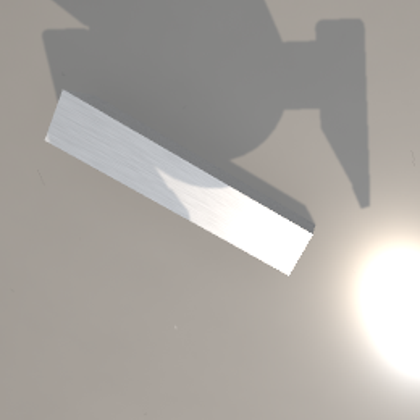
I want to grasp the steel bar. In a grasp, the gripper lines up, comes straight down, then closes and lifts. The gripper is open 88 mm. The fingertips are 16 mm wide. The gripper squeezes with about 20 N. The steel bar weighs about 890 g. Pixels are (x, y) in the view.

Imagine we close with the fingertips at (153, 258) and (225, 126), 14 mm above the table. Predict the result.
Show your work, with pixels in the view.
Way in: clear.
The fingers overlap it by 16 mm from their tips.
Width at the pads: 27 mm
Once gripped, the pads press on it head-on.
Weight: about 890 g
Center of mass: (193, 186), 1 mm horizontally from the middle of where it's gripped
The pads can hold that.
Answer: It's held firmly, and lifts cleanly.
